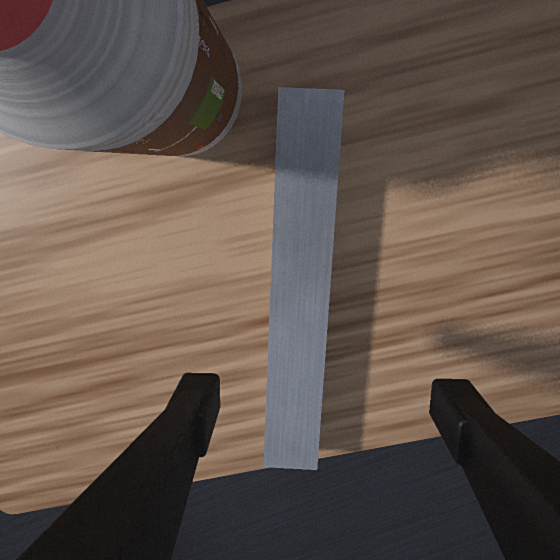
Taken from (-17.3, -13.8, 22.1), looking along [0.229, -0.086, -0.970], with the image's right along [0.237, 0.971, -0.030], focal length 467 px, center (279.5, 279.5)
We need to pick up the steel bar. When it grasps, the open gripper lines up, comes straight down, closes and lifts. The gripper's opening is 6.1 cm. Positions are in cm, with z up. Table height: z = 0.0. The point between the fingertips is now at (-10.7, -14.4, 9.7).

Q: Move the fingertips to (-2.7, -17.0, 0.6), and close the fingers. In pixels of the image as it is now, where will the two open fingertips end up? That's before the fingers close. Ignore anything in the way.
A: (240, 455) and (356, 458)

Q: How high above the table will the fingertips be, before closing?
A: 0.6 cm

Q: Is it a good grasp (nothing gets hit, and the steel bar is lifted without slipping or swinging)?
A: No.

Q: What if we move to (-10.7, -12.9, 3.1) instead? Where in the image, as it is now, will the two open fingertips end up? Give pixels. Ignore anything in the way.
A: (279, 311) and (422, 313)

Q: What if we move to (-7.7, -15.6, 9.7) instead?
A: (211, 486) and (409, 491)
